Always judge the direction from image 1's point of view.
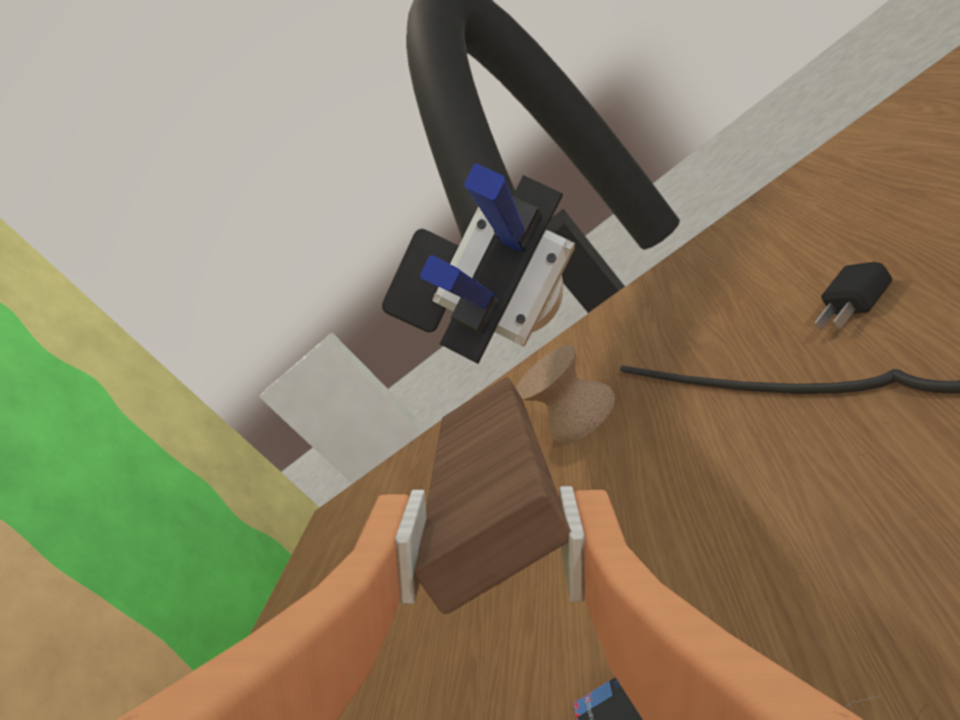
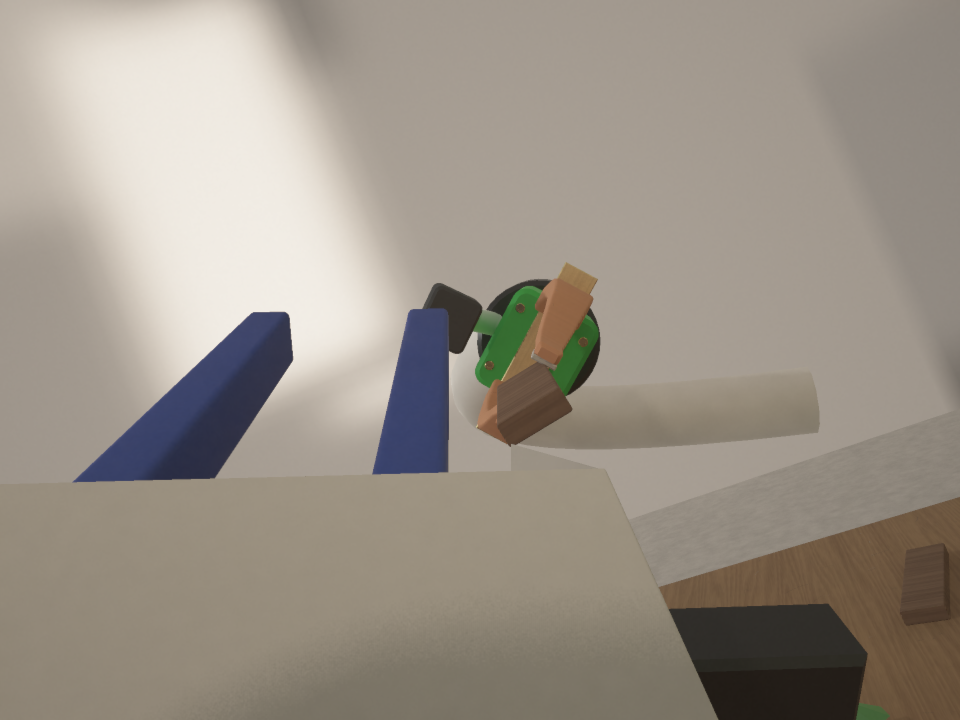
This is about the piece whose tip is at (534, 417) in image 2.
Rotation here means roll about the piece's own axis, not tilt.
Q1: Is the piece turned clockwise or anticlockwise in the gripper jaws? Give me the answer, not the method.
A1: anticlockwise
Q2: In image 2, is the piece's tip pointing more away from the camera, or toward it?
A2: toward
